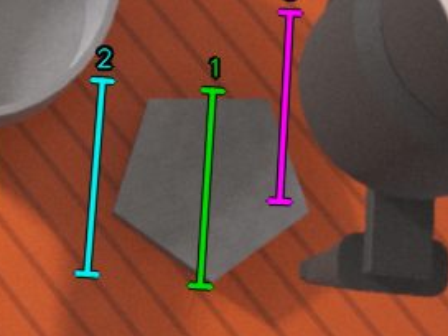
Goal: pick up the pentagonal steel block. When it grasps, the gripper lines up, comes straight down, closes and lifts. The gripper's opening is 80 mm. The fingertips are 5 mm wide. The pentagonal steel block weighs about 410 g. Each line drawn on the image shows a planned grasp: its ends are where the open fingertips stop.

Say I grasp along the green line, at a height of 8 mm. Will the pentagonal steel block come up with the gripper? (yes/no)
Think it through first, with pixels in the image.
Open fingertips: [200, 285] and [212, 90]
Way in: clear.
The fingers overlap it by 5 mm from their tips.
Width at the pads: 72 mm
Once gripped, the pads press on it about 20° from head-on.
Weight: about 410 g
Center of mass: [207, 182], 4 mm horizontally from the middle of where it's gripped
The pads can hold that.
Answer: yes
